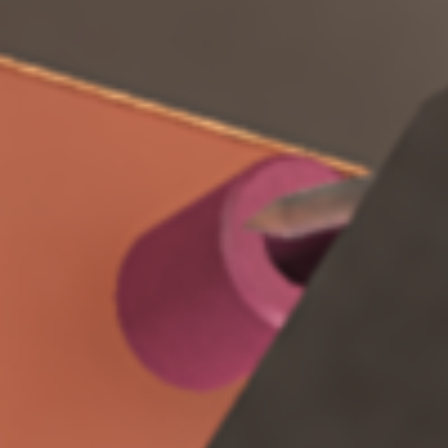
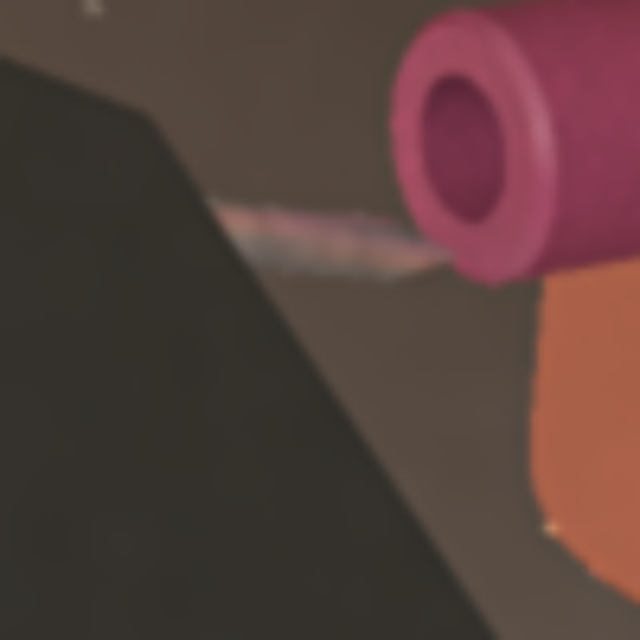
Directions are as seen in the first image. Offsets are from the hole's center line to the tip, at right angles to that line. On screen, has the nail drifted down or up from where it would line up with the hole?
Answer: Up
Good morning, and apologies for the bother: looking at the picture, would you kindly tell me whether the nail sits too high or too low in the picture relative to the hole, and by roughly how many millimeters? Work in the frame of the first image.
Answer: Too high, by 1.9 mm
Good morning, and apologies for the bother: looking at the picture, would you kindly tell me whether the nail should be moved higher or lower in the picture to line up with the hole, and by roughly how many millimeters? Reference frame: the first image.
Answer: Lower, by 1.9 mm
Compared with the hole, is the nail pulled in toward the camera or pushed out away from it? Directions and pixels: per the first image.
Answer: Pulled in
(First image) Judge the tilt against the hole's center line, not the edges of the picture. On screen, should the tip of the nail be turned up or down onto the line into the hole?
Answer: down
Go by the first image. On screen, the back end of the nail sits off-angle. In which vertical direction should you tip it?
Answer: Up
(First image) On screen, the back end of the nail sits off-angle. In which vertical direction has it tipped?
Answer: Down
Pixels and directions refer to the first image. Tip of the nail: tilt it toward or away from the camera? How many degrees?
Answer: Away, 9°
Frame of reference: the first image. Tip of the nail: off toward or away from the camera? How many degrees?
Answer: Toward, 9°
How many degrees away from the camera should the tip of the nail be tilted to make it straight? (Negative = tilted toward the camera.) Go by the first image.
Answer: 9°
